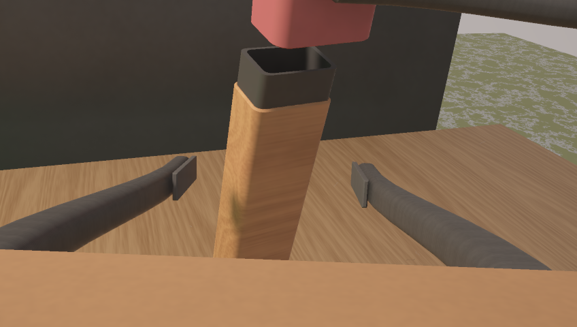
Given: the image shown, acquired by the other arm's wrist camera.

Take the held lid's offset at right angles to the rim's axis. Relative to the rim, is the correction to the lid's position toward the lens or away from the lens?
Away from the lens

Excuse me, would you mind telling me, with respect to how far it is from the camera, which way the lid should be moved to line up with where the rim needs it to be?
Farther from the camera

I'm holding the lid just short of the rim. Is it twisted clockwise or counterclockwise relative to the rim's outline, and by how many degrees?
Clockwise, 3 degrees.

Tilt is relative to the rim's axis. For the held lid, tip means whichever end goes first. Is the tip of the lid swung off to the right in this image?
Yes.

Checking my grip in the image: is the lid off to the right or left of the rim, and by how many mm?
Right, 4.4 mm
